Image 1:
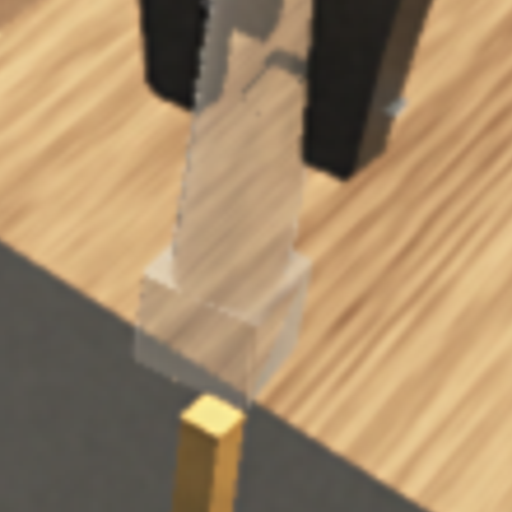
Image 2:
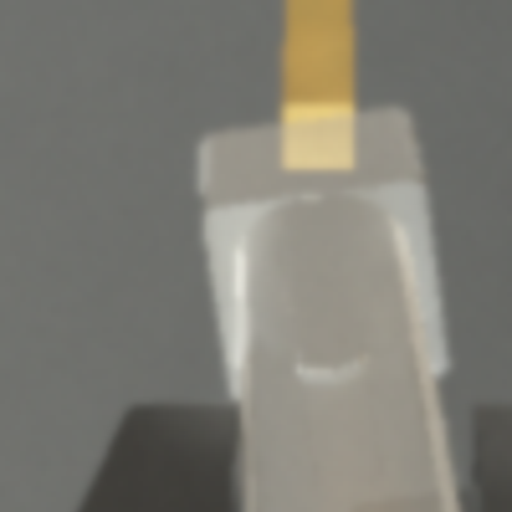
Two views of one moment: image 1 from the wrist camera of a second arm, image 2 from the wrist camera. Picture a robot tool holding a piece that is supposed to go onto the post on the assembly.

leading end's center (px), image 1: (213, 352)
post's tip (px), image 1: (212, 415)
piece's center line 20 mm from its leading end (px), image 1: (238, 212)
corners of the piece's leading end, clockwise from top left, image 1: (187, 294), (299, 345), (242, 414), (127, 359)
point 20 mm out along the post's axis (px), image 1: (229, 276)
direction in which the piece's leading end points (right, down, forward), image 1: [-0.05, 0.85, 0.52]
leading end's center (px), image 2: (318, 213)
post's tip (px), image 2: (318, 136)
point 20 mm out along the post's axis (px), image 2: (317, 259)
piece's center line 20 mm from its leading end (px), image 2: (333, 350)
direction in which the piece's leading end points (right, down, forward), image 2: [-0.08, -0.36, 0.93]
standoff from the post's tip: 10.1 mm
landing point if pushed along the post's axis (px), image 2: (318, 154)
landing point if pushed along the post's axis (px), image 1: (205, 421)

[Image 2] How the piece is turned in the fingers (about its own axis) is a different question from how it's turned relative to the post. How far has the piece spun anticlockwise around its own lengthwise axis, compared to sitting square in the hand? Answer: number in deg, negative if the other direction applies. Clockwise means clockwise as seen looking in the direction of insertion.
+7.3

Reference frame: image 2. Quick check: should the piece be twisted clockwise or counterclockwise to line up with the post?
clockwise

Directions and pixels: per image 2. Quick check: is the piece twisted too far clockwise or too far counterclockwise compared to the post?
counterclockwise

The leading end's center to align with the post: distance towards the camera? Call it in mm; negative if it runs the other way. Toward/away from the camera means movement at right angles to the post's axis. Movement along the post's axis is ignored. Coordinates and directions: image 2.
+1.4

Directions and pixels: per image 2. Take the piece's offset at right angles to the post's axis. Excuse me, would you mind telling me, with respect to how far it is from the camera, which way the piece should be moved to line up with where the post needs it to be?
Nearer the camera

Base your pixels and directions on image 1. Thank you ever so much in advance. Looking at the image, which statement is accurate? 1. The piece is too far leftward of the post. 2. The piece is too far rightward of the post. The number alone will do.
1

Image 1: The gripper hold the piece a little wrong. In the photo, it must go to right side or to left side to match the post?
Right side

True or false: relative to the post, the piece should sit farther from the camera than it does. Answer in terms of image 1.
True

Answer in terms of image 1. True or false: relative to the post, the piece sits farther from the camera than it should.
False
